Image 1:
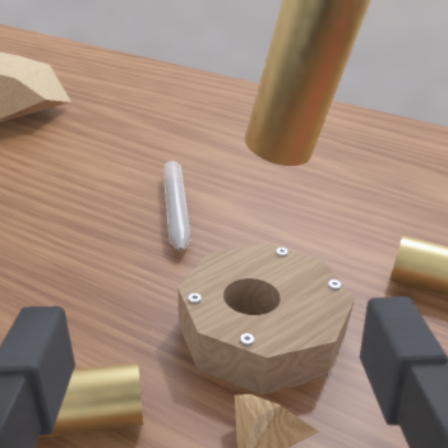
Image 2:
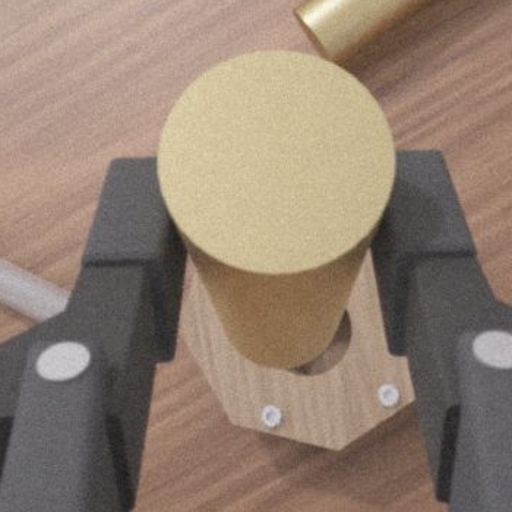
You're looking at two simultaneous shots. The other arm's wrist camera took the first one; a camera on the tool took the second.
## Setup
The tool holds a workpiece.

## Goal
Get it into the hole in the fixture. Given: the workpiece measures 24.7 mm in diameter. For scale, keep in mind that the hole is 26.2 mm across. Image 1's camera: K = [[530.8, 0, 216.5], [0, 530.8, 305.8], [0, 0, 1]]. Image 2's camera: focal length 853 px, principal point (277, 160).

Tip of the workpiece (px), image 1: (278, 145)
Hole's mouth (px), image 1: (251, 296)
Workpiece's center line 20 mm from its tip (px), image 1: (295, 92)
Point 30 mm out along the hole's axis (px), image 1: (257, 241)
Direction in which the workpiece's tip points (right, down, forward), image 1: [-0.20, 0.66, 0.72]
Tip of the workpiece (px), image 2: (280, 308)
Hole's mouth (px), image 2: (306, 329)
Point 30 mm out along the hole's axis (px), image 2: (288, 323)
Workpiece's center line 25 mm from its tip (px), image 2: (279, 284)
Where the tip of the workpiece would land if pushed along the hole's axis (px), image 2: (328, 329)
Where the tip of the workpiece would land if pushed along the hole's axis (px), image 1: (260, 303)
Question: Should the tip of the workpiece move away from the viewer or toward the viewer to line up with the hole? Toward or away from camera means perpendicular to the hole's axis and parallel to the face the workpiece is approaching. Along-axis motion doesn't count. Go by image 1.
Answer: Away
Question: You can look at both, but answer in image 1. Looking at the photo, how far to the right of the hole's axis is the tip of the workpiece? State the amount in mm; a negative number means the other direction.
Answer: 4.1
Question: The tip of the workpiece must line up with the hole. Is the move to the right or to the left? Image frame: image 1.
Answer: Left
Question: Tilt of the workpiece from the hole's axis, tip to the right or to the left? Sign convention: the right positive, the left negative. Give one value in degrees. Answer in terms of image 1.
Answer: -10
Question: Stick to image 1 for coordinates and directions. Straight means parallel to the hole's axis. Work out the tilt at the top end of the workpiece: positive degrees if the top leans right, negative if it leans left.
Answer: +10°
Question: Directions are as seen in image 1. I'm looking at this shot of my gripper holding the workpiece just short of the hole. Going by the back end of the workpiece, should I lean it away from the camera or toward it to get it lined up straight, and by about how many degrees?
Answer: Away from the camera, 5°
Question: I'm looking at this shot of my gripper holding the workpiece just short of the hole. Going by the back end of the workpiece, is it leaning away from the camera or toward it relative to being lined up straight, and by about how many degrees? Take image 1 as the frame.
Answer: Toward the camera, 5°
